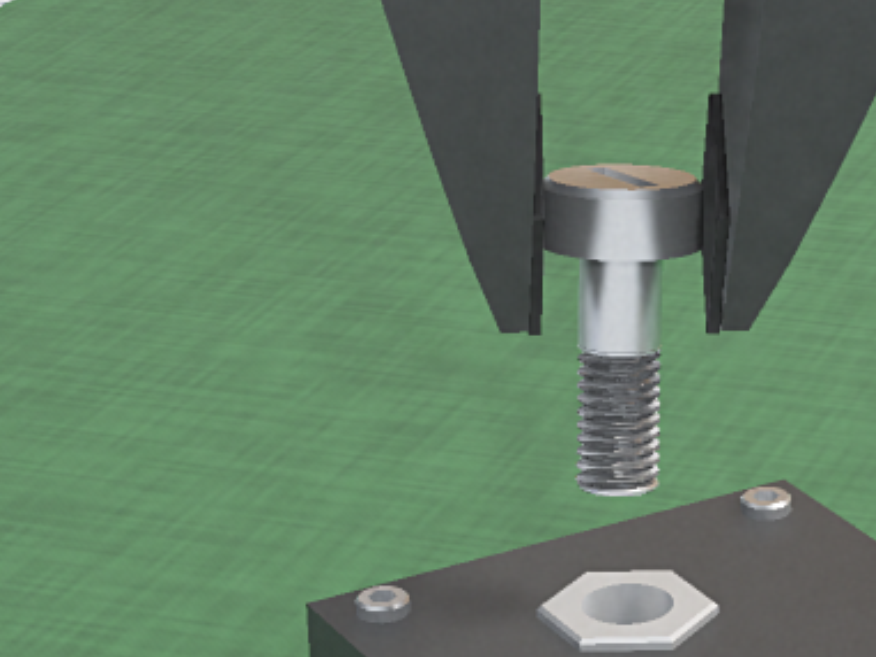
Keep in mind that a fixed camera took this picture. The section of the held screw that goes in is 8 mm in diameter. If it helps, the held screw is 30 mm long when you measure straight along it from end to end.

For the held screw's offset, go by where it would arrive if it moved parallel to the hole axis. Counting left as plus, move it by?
-1 mm
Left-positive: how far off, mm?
1 mm
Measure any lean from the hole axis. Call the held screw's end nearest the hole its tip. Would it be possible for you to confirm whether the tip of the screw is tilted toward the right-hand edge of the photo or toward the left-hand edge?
It is tilted toward the left-hand edge.
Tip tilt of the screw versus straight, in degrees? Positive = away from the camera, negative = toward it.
-10°
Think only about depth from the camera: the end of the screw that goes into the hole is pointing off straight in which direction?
Toward the camera
